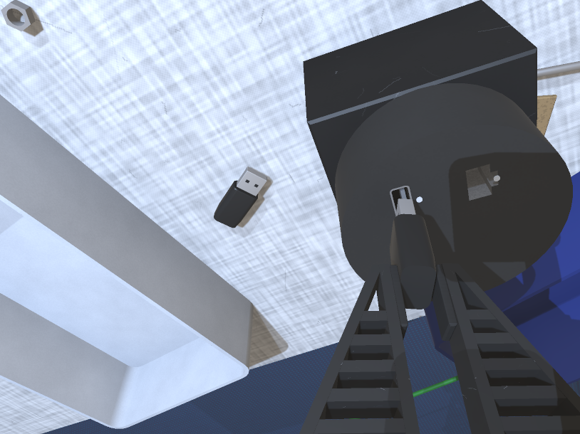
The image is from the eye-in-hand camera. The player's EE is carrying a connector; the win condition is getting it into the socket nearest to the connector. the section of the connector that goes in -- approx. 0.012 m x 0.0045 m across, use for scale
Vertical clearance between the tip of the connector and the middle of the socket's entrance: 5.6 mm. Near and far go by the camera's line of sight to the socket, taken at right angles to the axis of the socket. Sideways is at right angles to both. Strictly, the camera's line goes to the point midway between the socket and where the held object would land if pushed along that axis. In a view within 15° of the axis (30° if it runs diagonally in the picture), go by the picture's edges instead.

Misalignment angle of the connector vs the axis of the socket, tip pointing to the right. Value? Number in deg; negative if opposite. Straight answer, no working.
3.1
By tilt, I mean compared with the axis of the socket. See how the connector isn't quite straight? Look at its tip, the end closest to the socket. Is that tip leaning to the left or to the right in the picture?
Right
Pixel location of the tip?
(402, 215)
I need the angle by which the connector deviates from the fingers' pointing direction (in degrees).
16.3°
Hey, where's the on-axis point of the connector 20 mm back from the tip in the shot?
(409, 250)
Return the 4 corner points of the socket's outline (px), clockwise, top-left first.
(391, 191), (407, 186), (414, 215), (398, 220)
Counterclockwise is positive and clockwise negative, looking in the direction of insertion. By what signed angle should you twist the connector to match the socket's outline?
+18.9°
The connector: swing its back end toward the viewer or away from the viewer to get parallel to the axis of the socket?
away
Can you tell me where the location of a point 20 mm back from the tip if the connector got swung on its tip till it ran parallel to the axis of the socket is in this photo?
(416, 258)
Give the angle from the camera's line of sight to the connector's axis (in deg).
30.3°
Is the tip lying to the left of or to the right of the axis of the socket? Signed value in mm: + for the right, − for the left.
-1.0
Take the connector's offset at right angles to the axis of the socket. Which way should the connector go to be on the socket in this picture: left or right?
right
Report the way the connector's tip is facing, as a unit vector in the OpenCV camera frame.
[0.08, -0.54, 0.84]
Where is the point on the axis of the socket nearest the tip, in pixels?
(406, 214)
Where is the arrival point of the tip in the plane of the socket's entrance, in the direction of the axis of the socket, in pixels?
(399, 204)
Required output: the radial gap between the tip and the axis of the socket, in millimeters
1.0 mm
